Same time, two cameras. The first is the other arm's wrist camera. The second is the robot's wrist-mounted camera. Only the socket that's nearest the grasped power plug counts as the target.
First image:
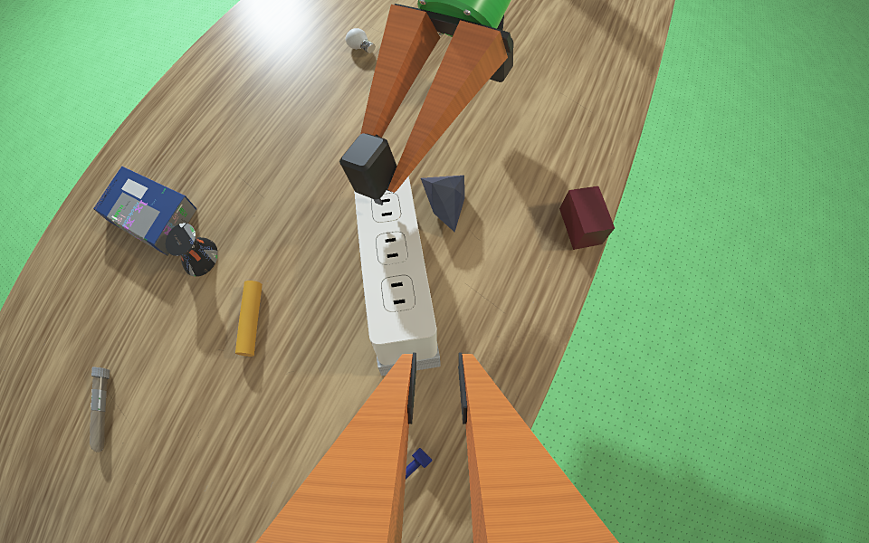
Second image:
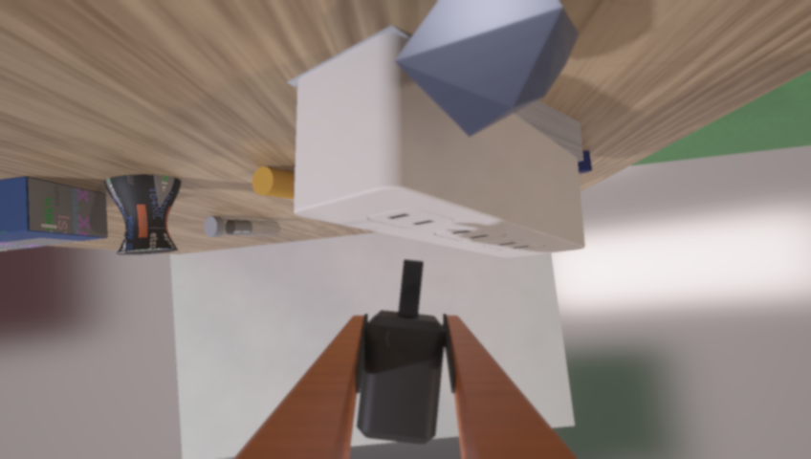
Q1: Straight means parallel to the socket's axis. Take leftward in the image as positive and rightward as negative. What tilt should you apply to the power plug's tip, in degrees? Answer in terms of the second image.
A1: 7°
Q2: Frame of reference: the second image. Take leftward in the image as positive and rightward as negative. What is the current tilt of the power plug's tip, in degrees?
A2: -7°
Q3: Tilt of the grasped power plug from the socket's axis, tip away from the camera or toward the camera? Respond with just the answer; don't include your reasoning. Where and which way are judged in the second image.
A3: Toward
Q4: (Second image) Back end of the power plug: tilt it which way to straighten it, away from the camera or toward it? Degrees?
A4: Toward the camera, 6°
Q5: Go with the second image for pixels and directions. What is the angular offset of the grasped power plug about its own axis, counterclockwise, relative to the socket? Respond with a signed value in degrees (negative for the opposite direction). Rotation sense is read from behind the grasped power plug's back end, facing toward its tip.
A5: -40
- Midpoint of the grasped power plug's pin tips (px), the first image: (384, 197)
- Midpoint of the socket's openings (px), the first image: (385, 207)
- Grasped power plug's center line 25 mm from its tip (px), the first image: (374, 175)
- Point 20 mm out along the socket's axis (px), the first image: (383, 190)
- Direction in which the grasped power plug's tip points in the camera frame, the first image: [0.17, 0.44, 0.88]
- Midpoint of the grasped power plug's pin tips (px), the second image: (413, 260)
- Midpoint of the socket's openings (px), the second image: (411, 219)
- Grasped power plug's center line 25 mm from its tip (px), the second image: (405, 339)
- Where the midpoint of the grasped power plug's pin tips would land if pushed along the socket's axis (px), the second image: (412, 220)
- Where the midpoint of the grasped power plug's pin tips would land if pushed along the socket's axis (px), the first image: (385, 208)
